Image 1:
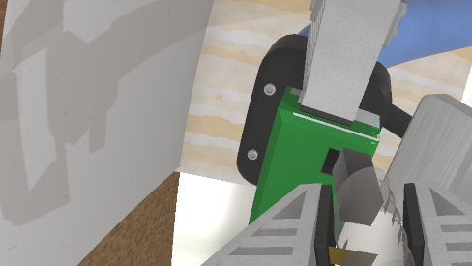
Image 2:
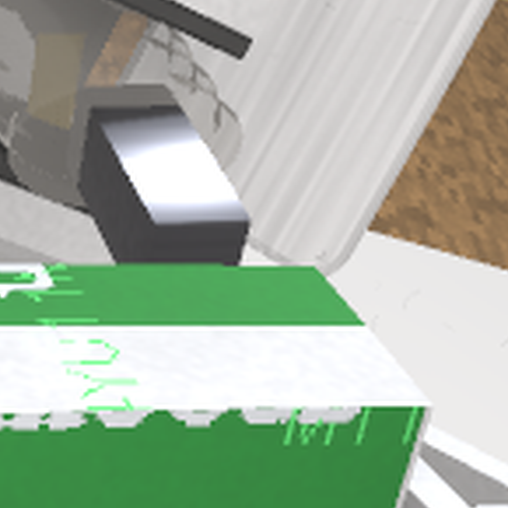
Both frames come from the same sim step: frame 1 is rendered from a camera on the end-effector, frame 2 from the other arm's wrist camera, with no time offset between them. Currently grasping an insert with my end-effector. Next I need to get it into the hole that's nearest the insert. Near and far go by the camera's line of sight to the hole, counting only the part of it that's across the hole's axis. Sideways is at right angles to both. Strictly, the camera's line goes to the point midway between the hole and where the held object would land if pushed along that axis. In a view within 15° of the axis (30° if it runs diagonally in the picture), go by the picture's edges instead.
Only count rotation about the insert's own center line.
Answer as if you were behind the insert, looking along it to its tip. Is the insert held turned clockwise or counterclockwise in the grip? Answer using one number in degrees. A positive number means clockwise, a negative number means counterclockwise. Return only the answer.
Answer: +23.5
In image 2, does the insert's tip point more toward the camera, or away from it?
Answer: Toward
